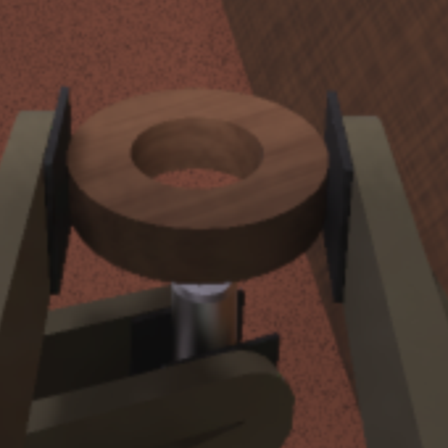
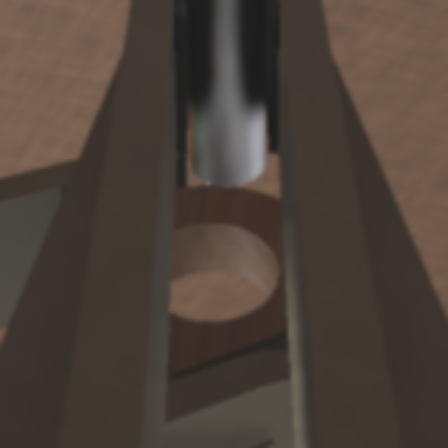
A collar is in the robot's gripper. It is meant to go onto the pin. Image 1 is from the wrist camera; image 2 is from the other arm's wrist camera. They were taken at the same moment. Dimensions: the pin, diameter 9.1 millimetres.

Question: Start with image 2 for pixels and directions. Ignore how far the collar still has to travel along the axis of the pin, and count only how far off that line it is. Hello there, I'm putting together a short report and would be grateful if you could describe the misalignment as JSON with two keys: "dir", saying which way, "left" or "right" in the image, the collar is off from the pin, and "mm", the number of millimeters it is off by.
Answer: {"dir": "left", "mm": 2.1}
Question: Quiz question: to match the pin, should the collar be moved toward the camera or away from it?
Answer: Away from it
